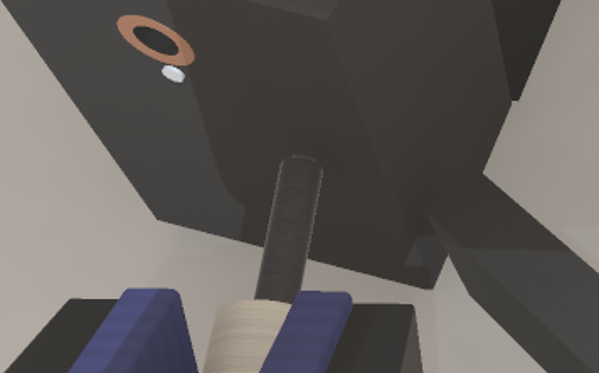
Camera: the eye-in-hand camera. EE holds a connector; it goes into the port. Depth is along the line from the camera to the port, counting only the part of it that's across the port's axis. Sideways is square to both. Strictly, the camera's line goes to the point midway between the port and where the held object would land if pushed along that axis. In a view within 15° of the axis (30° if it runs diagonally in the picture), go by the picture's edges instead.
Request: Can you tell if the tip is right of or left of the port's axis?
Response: right
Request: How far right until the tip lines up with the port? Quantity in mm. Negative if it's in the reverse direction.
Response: -16.5
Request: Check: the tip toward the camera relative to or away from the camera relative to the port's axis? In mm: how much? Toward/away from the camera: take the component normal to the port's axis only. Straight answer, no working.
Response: away, 5.9 mm
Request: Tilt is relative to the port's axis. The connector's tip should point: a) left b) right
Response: b
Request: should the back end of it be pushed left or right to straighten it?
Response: left
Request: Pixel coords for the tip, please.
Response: [303, 162]
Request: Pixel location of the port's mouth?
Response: [156, 40]
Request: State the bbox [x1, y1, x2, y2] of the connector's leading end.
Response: [288, 155, 317, 170]
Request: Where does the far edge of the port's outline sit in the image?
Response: [152, 49]
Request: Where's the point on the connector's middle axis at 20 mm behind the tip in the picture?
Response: [268, 343]
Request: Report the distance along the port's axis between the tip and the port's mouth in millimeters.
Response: 1.8 mm
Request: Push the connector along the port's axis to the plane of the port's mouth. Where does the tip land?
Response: [310, 148]
